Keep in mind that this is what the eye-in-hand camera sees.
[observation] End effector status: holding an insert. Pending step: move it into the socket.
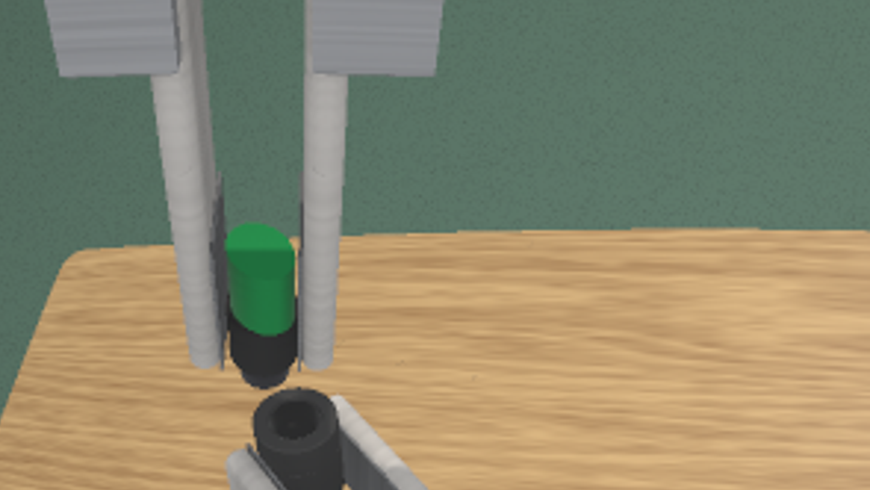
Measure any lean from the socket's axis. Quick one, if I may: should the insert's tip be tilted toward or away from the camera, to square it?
Toward
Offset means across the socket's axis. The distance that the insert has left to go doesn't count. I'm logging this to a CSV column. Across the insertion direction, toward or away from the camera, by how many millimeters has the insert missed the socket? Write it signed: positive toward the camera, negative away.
-4
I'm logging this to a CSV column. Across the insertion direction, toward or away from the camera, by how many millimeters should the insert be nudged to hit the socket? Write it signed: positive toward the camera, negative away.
4
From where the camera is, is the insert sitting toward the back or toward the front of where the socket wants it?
back
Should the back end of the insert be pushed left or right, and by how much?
Left, 4.8°
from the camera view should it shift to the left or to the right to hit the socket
to the right
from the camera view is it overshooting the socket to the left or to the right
to the left
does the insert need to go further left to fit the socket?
no
